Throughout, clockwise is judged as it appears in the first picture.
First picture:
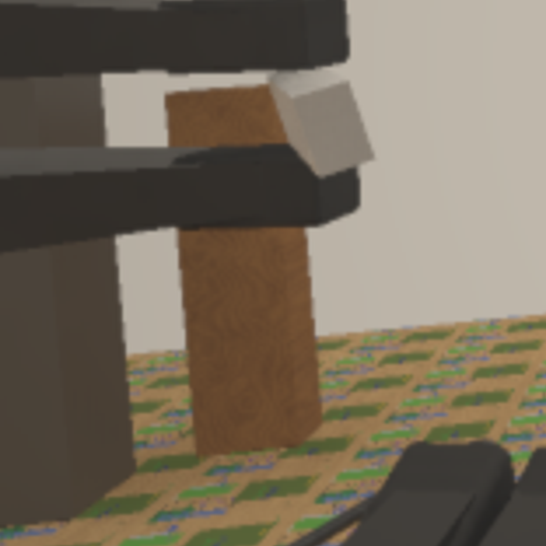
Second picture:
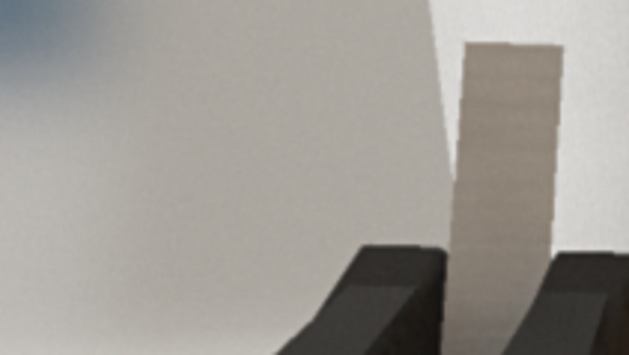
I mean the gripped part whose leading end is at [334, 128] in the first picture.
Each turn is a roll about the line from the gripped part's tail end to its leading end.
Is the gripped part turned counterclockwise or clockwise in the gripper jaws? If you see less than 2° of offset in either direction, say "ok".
counterclockwise
